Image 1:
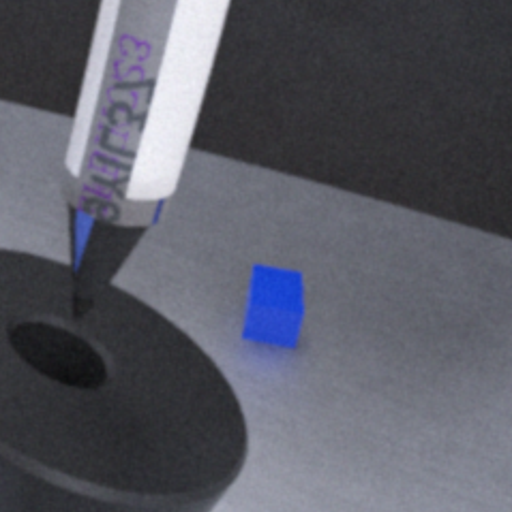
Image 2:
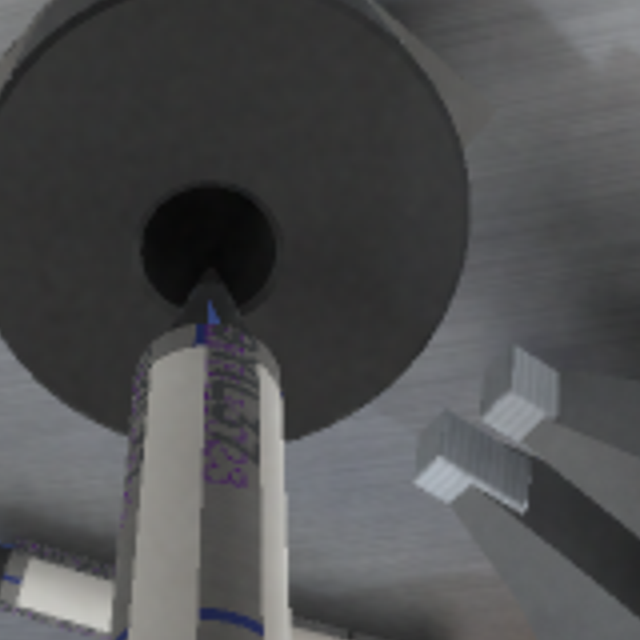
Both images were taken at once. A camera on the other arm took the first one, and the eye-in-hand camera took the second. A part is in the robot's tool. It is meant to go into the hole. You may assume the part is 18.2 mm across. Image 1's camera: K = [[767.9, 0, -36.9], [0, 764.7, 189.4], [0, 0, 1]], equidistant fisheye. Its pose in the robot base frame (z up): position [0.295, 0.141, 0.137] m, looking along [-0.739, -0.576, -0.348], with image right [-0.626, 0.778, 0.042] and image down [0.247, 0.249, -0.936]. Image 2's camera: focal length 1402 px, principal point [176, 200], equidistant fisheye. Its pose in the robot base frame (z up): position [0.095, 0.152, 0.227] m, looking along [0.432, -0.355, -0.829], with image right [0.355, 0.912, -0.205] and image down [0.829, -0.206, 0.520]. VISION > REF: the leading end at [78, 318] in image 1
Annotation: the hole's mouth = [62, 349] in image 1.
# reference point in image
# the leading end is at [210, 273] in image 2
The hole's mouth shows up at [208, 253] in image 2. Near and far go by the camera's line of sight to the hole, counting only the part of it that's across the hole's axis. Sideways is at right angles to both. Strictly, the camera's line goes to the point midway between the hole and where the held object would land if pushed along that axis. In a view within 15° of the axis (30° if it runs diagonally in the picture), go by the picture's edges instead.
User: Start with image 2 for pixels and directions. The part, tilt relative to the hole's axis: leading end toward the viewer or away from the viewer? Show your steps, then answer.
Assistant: If it were straight, the part would be seen about 21° from end-on
It's seen about 33° from end-on
Its rear end leans 33 - 21 = 12° away from the viewer, so its leading end points toward the viewer
So: toward

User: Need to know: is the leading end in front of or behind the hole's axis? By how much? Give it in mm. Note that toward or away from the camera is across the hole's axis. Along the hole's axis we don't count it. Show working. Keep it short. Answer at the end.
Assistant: Image 2: leading end at [210, 273], hole at [208, 253]
Image 1: leading end at [78, 318], hole at [62, 349]
Let g be the gap along the axis, d the offset away from image 2's camera, and s the offset to the right in image 2
s ≈ 0.1 mm
In image 2 it looks 2.8 mm out along the axis: 0.34 g + 0.94 d = 2.8
In image 1 it looks 6.2 mm out along the axis: 0.87 g - 0.41 d - 0.27 s = 6.2
Solving: g = 7.3 mm, d = 0.3 mm
So: behind, 0.3 mm

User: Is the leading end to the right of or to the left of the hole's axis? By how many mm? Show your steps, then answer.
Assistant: Leading end at [210, 273], hole at [208, 253]
Gap along the axis ≈ 7.3 mm
Pushed straight in, it lands at [209, 256]
Its miss has a component of 0.8 px to the right
Scale that way ≈ 6.95 px/mm
Offset = 0.8 / 6.95 = 0.1 mm
So: right, 0.1 mm

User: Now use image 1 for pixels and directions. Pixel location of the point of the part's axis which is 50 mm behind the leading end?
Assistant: [152, 52]

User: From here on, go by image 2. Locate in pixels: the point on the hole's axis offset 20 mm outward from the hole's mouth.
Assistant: [212, 305]

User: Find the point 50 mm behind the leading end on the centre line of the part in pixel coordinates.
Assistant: [203, 520]

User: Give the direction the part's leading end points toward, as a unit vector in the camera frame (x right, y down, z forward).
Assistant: [0.04, -0.50, 0.87]

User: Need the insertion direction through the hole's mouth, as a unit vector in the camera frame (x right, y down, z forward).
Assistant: [0.00, -0.30, 0.95]

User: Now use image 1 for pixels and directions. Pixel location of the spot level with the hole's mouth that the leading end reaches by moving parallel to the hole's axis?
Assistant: [61, 349]
